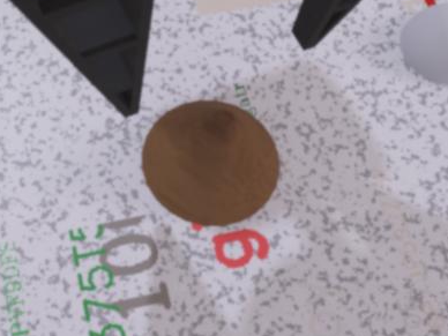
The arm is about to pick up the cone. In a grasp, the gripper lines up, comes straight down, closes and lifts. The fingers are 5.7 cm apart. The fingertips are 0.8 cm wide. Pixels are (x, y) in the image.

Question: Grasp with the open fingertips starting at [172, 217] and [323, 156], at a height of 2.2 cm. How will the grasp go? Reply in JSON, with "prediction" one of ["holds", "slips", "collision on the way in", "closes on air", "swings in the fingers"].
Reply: {"prediction": "closes on air"}
